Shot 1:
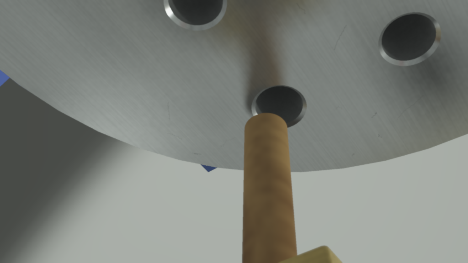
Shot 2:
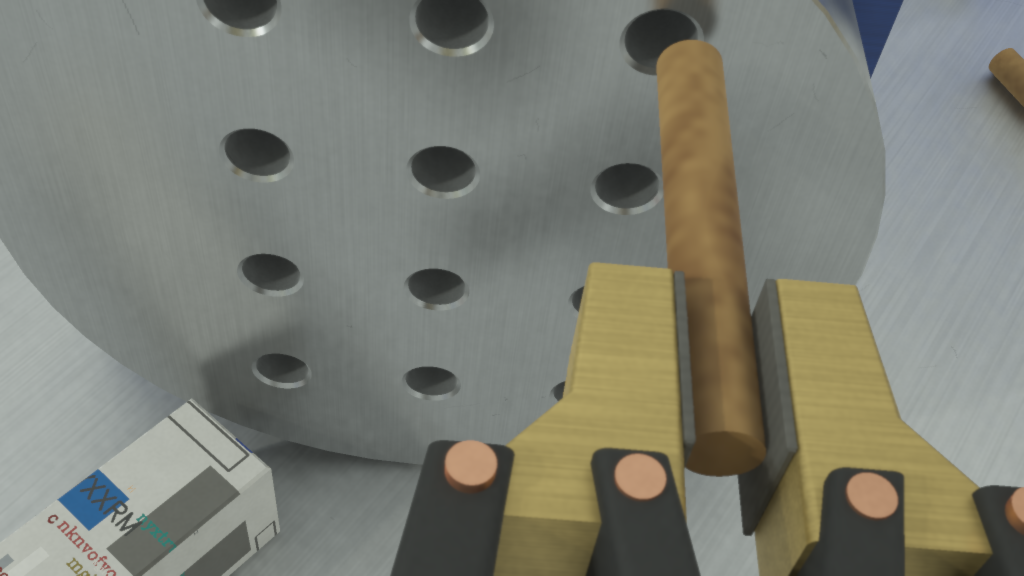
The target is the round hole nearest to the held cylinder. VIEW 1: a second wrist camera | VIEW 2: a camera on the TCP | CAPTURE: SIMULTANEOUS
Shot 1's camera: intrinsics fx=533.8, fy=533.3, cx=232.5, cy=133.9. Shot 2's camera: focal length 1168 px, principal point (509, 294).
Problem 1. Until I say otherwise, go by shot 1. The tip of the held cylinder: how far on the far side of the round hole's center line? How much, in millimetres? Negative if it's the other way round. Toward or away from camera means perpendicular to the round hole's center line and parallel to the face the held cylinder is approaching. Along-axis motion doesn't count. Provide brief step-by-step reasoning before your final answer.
Shot 1: tip at (265, 129), round hole at (279, 107)
Shot 2: tip at (689, 66), round hole at (661, 43)
Let g be the gap along the axis, d the offset away from shot 1's camera, and s the offset to the right in shot 1
s ≈ -2.9 mm
In shot 1 it looks 4.3 mm out along the axis: 0.6 g + 0.8 d + 0.02 s = 4.3
In shot 2 it looks 3.3 mm out along the axis: 0.63 g - 0.57 d - 0.54 s = 3.3
Solving: g = 4.6 mm, d = 2.0 mm
=> 2.0
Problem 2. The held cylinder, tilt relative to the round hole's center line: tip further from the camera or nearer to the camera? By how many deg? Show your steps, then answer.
Tip at (265, 129)
30 mm back along its center line: (269, 248)
If it were straight, that would be at (269, 248)
The difference has a component of 0.0 px nearer to the camera
At about 3.92 px/mm, that's 0.0 / 3.92 = 0.0 mm
Its back end leans asin(0.0 / 30) = 0° that way
=> 0 deg
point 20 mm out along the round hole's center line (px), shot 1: (283, 175)
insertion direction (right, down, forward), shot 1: [0.03, -0.64, 0.77]
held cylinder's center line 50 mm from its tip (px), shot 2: (714, 371)
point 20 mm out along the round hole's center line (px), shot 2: (667, 145)
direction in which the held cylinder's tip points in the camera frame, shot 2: [0.04, -0.77, 0.63]
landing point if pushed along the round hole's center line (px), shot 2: (687, 44)
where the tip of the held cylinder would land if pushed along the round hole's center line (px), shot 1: (265, 116)
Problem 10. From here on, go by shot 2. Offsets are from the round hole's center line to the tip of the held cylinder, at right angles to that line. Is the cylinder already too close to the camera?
No
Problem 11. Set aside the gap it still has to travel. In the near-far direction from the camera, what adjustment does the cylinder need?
Move it nearer the camera.
